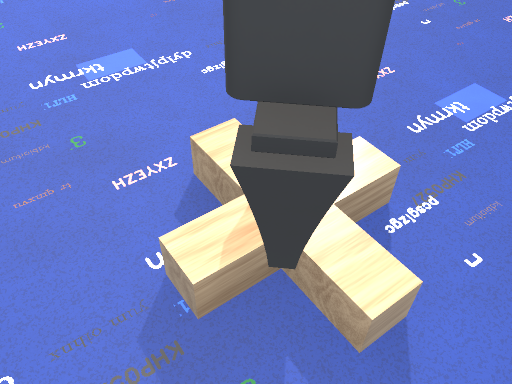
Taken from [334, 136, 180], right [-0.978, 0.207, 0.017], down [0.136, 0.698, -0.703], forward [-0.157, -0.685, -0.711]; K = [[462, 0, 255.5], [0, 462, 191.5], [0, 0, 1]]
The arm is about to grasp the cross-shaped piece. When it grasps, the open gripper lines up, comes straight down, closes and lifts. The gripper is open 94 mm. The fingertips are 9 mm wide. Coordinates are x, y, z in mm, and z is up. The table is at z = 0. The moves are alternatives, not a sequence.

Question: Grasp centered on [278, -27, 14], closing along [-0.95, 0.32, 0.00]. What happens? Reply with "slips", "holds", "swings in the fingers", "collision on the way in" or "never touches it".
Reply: collision on the way in

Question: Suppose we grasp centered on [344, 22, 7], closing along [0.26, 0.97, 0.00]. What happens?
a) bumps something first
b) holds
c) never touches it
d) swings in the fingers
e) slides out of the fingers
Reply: e

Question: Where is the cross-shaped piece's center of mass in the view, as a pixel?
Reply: [287, 217]

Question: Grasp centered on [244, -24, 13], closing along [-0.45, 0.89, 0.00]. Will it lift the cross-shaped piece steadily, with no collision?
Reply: Yes

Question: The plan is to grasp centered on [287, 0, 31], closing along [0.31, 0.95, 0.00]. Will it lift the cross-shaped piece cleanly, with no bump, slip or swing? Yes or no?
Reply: No

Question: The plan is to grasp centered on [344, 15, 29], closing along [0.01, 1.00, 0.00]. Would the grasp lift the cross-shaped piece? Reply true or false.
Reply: false
